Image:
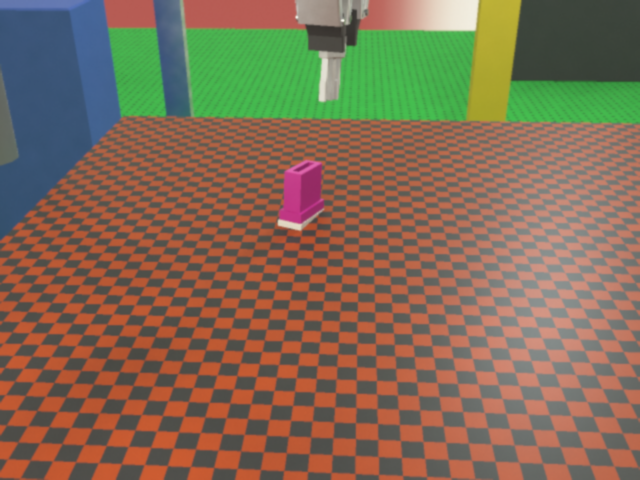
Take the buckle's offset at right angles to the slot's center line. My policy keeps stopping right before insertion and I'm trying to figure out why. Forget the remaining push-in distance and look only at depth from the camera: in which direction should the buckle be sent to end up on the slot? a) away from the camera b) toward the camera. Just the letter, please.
a

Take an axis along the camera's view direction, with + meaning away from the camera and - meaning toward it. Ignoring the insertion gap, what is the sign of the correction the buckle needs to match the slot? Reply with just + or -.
+

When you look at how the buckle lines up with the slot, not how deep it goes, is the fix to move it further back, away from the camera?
Yes

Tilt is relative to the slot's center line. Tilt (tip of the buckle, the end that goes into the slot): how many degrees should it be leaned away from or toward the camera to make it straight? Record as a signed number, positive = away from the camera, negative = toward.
5°

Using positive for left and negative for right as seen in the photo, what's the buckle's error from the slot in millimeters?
-15.2 mm

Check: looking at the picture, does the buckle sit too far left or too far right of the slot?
Too far right

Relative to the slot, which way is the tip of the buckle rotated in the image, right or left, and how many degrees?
Left, 2 degrees
